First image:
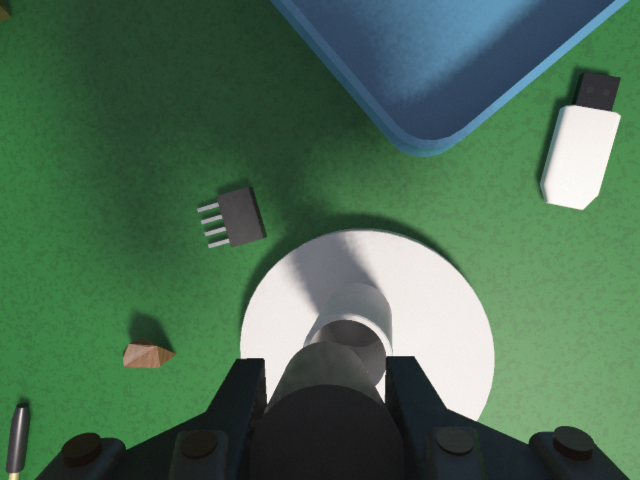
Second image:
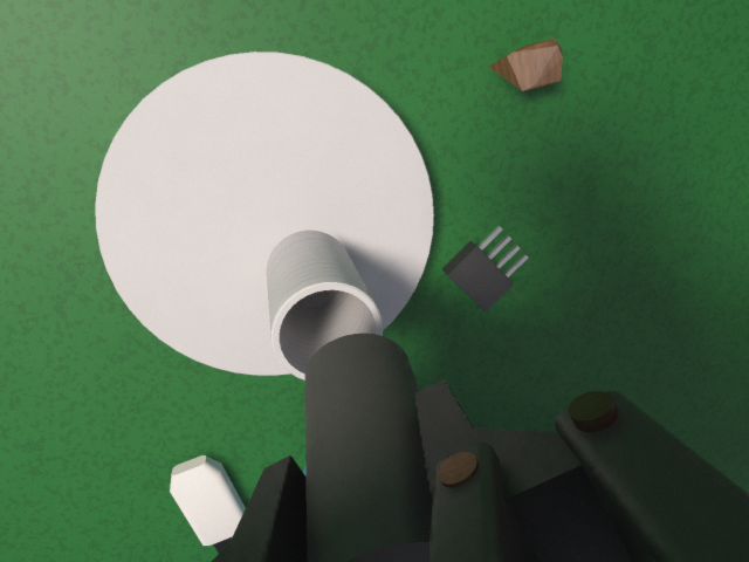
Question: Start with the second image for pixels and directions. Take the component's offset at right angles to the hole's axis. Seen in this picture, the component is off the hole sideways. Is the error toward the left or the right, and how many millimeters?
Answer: Toward the right, 3.2 mm
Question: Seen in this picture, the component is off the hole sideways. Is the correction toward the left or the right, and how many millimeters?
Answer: Toward the left, 3.2 mm
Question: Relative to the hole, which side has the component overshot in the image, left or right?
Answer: Right
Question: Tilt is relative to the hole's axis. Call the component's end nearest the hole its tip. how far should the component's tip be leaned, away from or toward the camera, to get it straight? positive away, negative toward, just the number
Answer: +10°
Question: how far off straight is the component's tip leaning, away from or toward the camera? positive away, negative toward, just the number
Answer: -10°
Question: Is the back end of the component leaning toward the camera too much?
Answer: No
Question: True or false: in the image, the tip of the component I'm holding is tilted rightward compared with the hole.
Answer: True
